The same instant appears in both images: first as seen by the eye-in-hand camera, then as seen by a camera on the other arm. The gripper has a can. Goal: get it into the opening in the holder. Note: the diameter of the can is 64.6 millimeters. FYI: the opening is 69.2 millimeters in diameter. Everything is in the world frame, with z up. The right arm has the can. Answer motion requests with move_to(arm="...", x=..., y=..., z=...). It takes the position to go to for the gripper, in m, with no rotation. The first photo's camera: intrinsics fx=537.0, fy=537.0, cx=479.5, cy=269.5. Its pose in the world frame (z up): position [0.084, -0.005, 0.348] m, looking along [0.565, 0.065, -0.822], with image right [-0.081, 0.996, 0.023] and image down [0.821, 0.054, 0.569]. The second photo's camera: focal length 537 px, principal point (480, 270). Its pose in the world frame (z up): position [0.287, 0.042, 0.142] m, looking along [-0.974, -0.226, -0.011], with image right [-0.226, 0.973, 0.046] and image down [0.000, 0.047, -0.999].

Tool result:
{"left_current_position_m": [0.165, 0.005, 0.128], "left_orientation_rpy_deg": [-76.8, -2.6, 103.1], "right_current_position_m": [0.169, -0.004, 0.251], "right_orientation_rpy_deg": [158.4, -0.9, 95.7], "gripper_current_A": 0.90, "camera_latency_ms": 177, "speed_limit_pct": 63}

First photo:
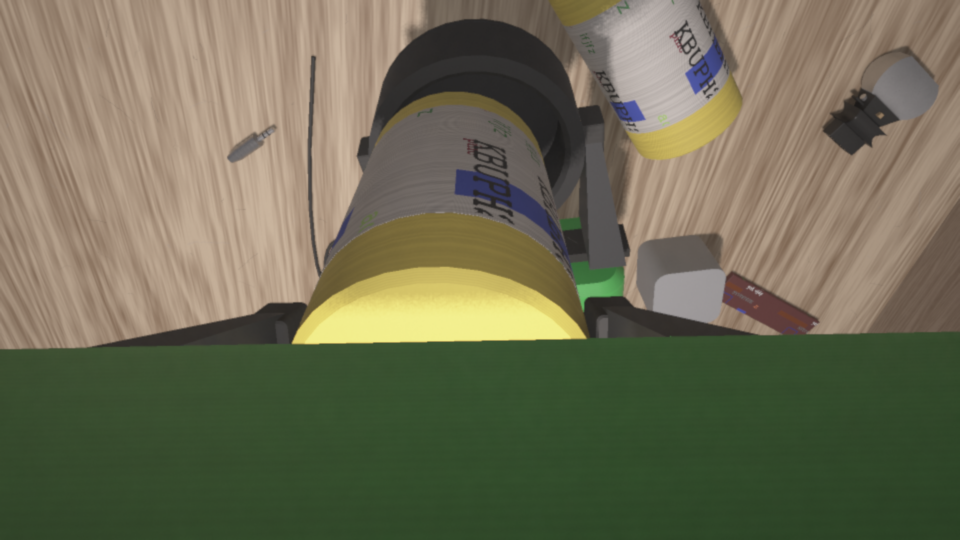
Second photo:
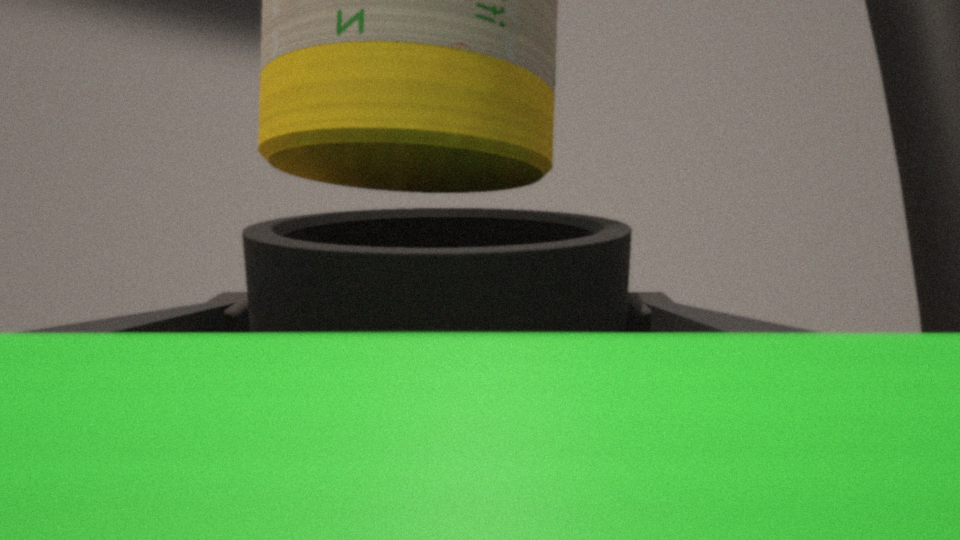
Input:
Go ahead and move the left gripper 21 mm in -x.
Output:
move_to(arm="left", x=0.144, y=0.005, z=0.128)
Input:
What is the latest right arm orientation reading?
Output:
[158.4, -0.9, 95.7]
